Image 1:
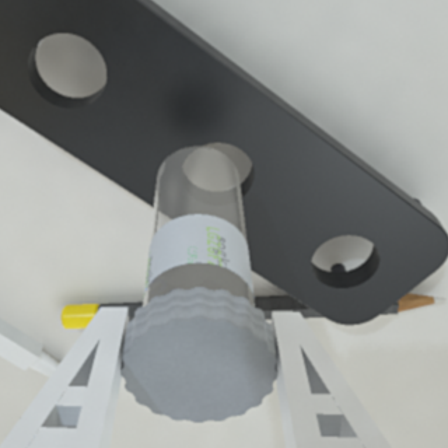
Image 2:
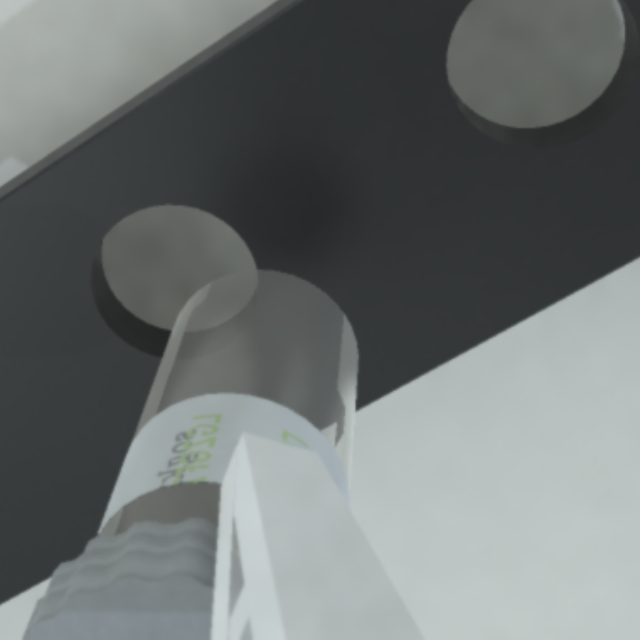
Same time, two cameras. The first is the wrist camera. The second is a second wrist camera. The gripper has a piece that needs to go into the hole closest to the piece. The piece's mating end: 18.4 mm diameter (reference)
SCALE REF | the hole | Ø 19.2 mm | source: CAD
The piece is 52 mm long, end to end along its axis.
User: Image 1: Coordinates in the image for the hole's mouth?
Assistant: (217, 175)
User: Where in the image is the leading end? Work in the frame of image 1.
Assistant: (198, 179)
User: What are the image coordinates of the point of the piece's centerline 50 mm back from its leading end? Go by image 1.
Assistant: (199, 364)
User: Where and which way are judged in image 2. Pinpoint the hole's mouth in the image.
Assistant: (174, 284)
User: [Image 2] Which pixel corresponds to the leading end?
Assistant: (264, 351)
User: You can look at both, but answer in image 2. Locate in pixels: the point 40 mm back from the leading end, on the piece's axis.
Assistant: (210, 609)
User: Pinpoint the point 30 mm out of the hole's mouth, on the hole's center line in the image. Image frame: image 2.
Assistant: (137, 416)
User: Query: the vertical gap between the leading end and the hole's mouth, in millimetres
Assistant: 19 mm
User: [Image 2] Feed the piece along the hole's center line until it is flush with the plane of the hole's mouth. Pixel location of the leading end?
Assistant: (272, 273)
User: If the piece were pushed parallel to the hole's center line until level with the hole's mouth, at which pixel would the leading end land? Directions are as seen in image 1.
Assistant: (198, 140)
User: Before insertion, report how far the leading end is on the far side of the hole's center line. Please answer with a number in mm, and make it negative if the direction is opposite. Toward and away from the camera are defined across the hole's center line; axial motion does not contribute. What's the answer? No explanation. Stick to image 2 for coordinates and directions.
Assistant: -4
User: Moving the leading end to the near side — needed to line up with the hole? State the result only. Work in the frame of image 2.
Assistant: no
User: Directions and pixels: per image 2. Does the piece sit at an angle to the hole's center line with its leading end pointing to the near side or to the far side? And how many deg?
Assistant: near side, 1 degree
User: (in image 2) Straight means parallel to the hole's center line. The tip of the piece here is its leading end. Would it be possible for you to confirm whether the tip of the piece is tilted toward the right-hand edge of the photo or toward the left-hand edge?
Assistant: It is tilted toward the right-hand edge.
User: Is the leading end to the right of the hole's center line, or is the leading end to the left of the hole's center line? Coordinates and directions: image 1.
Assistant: left
